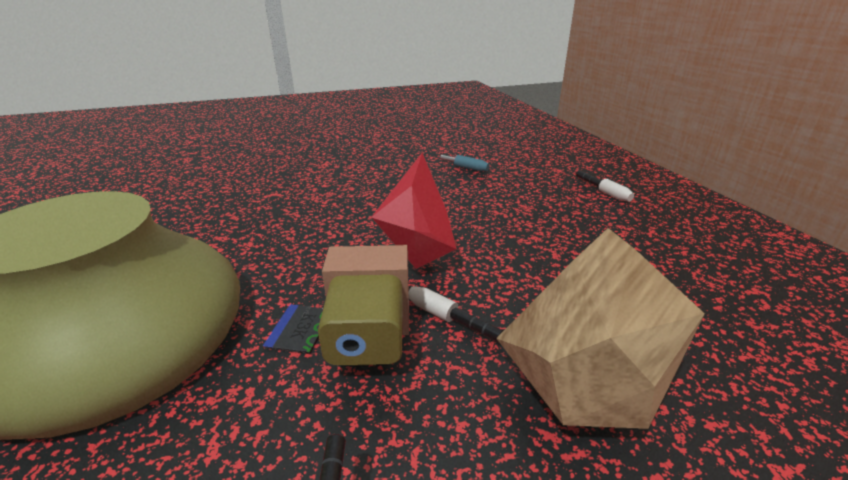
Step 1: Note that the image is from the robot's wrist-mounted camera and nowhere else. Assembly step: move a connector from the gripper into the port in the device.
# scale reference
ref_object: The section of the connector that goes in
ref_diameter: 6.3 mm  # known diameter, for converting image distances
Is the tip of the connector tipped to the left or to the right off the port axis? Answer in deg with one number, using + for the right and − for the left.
0

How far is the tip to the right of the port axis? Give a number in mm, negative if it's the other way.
0.2
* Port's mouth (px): [350, 345]
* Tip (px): [336, 437]
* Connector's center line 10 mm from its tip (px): [332, 467]
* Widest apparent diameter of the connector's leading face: 13 px
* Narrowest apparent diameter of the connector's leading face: 8 px
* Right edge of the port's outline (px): [359, 346]
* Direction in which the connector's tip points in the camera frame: [-0.03, -0.52, 0.85]
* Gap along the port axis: 42.5 mm
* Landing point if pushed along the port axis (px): [351, 345]
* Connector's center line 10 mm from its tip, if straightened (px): [332, 466]
